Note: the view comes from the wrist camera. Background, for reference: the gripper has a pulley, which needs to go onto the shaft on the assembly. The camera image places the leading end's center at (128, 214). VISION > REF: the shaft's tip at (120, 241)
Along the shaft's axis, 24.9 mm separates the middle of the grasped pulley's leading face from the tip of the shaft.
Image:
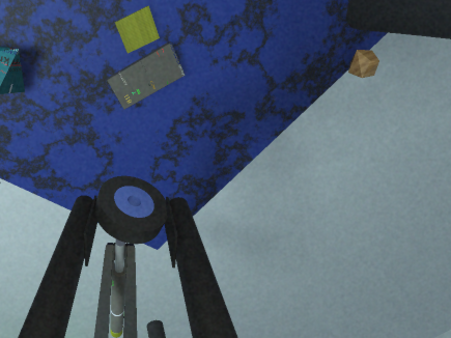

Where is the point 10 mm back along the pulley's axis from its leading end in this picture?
(133, 202)
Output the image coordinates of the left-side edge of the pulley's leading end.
(94, 206)
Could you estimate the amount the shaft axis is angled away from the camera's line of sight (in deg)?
36°
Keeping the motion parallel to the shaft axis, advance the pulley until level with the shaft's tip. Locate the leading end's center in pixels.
(126, 242)
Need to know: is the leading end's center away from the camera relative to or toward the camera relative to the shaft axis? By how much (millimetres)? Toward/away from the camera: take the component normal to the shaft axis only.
toward, 0.2 mm
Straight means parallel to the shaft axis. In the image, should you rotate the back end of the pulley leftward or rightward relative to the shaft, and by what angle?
Leftward, 14°
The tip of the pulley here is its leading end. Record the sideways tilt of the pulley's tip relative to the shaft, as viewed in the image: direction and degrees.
Left, 14°
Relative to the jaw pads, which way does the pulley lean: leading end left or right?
left
